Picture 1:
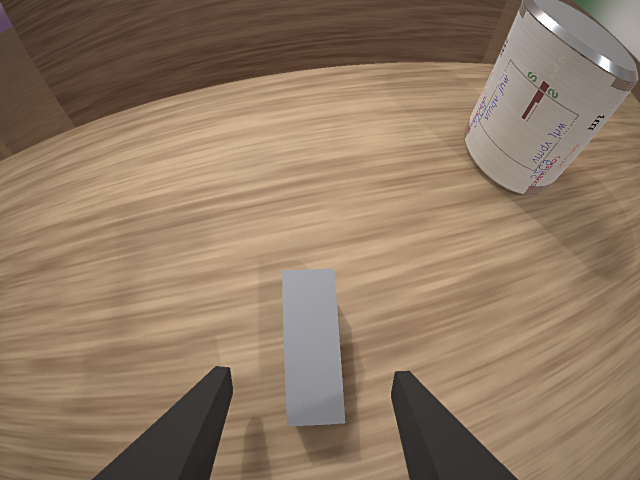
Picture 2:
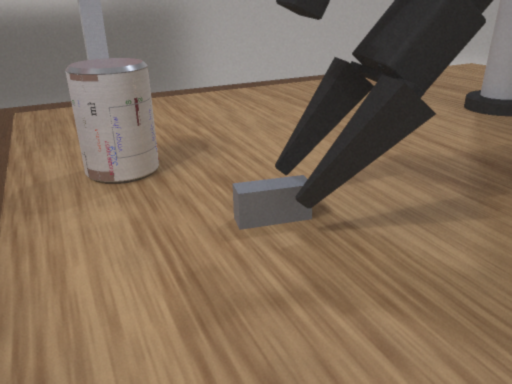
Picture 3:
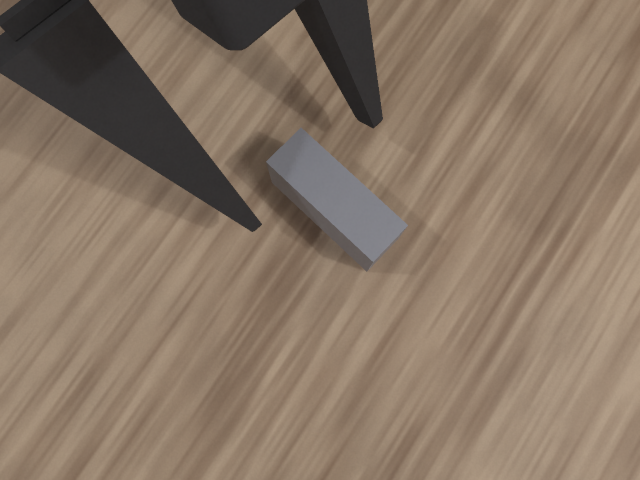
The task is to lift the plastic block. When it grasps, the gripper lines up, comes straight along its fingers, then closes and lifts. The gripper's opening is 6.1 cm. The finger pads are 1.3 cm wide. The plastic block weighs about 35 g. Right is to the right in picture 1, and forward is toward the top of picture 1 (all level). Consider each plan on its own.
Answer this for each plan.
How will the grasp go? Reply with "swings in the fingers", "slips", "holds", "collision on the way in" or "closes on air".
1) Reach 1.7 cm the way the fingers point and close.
holds
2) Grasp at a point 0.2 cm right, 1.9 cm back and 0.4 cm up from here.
closes on air
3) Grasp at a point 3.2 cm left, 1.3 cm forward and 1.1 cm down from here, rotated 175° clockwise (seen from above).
collision on the way in
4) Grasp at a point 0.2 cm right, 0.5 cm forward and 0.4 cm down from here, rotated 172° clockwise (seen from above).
holds
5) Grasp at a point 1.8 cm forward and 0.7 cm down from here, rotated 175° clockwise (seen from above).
holds
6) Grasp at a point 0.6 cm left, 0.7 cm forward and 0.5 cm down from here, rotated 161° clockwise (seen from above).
holds
